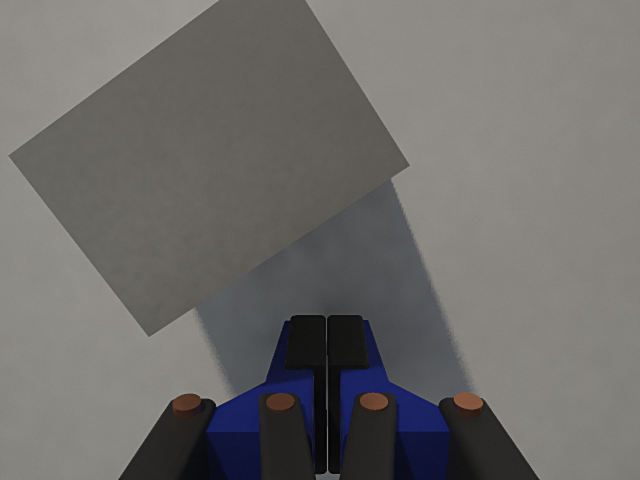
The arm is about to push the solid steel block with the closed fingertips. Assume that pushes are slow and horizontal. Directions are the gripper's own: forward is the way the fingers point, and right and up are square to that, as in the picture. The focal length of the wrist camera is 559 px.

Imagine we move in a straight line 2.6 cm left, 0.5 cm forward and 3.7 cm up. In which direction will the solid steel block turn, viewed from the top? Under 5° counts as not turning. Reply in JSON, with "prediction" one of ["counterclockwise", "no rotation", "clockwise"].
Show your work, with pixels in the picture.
The push goes from (326, 366) to (201, 201).
In the picture, it goes mostly up.
The center of mass is at (234, 151). Projected to the push's height, it's at (245, 148).
The push's line passes left of the center of mass.
Pushing up, left of the center of mass, turns it clockwise.
Answer: {"prediction": "clockwise"}

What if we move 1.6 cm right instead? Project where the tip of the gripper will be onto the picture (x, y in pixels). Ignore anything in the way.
(397, 365)

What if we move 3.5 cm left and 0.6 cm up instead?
(170, 342)

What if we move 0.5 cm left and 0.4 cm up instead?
(303, 349)

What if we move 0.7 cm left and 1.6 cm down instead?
(295, 423)
